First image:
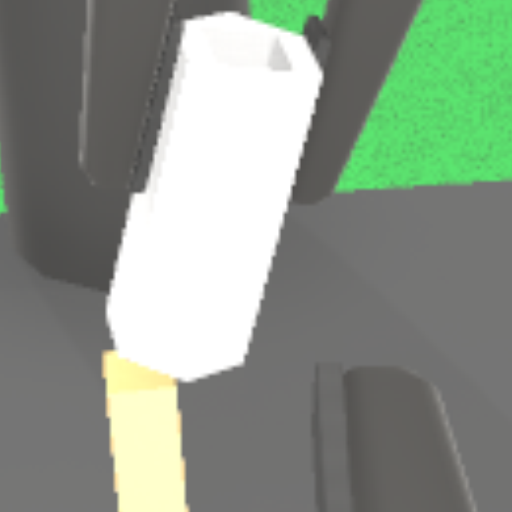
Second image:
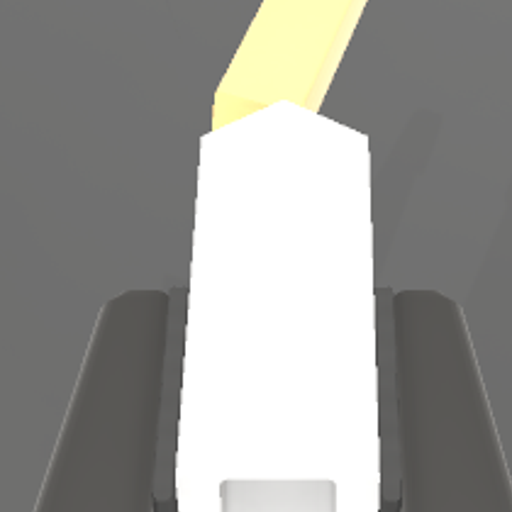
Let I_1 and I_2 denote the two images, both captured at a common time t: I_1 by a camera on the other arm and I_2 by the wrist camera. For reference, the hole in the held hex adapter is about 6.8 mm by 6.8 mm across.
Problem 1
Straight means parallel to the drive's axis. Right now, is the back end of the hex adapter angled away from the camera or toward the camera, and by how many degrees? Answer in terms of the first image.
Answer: Away from the camera, 2 degrees

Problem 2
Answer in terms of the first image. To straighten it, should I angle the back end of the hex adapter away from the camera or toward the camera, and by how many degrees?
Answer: Toward the camera, 2 degrees

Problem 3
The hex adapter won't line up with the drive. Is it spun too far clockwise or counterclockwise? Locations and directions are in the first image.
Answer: It's spun 7° too far counterclockwise.

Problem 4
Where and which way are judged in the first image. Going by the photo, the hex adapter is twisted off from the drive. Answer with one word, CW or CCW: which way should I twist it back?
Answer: CW

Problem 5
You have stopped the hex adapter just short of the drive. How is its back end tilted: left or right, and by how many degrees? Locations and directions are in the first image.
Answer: Right, 16°

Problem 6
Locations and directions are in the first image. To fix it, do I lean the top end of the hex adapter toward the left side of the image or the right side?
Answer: Left side

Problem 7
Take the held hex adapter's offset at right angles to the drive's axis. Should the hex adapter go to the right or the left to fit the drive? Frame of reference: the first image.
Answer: It should go to the left.
